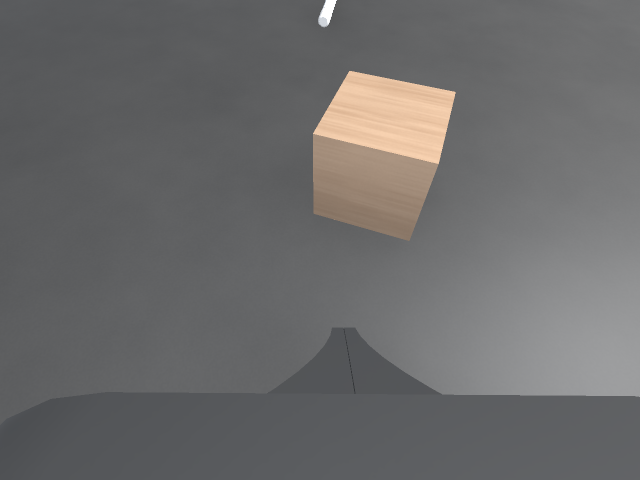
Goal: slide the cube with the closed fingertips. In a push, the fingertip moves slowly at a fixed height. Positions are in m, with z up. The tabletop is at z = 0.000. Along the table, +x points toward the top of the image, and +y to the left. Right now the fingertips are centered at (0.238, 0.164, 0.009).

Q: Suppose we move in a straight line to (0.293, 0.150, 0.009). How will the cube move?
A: It slides along with almost no turn.

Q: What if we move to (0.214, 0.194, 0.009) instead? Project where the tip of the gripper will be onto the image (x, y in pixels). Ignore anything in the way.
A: (233, 427)

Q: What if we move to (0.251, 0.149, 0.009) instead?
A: (385, 301)
